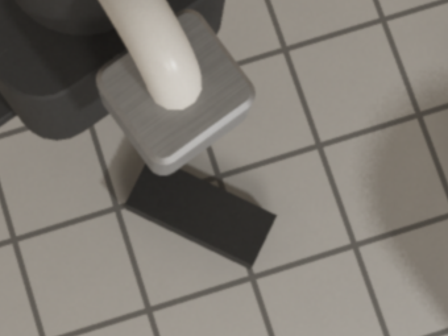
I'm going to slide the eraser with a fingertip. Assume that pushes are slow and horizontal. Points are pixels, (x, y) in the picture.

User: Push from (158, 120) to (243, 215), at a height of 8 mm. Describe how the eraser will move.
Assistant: It slides, and turns clockwise by about 10° (seen from above).
